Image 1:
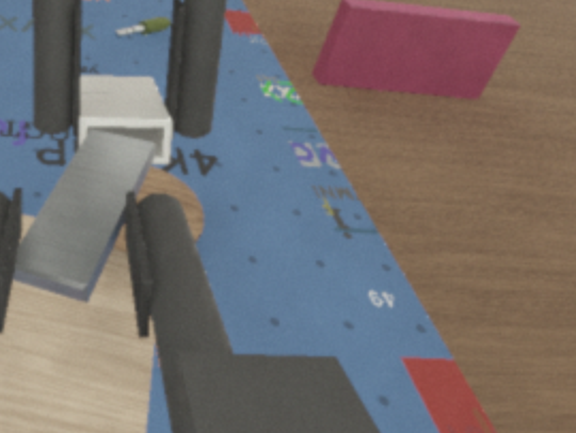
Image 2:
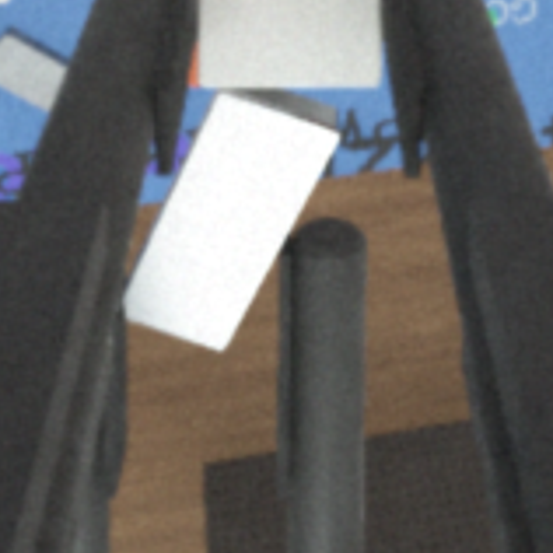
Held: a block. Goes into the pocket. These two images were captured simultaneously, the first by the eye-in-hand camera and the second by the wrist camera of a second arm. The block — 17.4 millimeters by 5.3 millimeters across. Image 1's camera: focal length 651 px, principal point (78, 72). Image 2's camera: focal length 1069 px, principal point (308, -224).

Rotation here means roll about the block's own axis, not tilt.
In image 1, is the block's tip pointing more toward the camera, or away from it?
away
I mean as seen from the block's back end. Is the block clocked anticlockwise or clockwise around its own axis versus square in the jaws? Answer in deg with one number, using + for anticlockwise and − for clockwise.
+4
